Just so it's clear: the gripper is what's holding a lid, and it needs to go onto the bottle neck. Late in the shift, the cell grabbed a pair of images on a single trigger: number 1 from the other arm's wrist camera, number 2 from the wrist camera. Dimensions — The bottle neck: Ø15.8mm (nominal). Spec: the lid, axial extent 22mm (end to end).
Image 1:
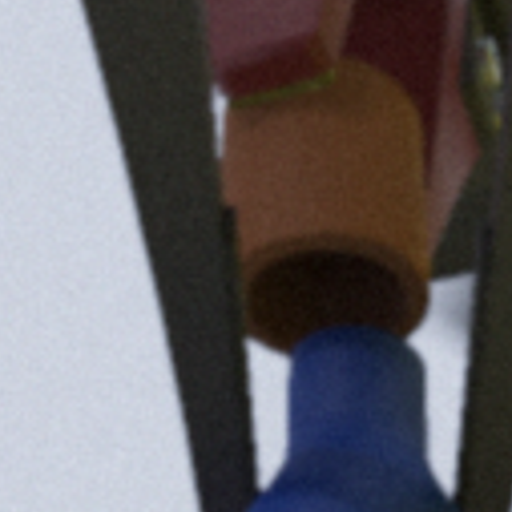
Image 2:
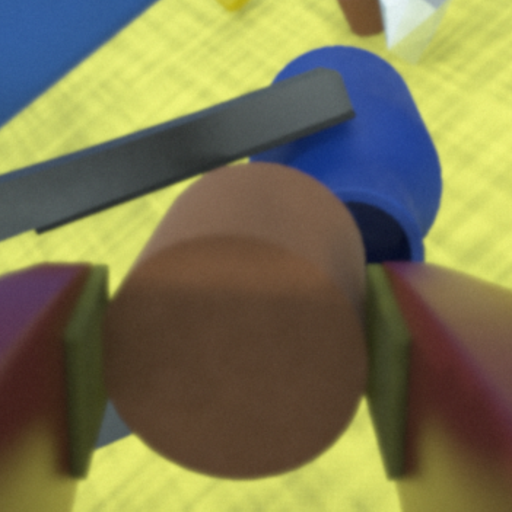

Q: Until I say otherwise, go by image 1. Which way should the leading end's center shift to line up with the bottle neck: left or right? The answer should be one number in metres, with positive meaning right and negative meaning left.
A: 0.0033
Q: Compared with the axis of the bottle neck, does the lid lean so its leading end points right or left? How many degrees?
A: right, 3°
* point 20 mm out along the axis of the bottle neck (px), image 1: x=358, y=225
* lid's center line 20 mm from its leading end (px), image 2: x=234, y=349
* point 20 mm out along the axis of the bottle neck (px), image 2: x=358, y=351
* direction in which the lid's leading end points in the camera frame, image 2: [0.12, -0.26, 0.96]
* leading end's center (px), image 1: x=328, y=304
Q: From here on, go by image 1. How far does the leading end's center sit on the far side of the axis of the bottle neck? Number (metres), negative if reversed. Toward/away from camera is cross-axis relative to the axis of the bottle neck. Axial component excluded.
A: -0.0090
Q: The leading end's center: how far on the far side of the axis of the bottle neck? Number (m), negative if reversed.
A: -0.0090
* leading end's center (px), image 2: x=258, y=262
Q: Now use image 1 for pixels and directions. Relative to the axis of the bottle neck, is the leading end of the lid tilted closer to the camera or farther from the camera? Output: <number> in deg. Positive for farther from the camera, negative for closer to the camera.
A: 2
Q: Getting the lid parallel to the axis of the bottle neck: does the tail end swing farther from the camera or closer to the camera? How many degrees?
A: farther, 2°
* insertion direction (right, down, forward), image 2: [0.08, -0.29, 0.95]
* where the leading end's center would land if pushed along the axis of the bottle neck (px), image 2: x=259, y=257
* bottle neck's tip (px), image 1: x=358, y=369
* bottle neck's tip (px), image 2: x=350, y=258
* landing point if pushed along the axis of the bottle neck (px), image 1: x=328, y=315
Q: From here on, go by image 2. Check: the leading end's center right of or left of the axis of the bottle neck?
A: left
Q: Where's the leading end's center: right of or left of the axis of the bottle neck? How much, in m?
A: left, 0.0096 m
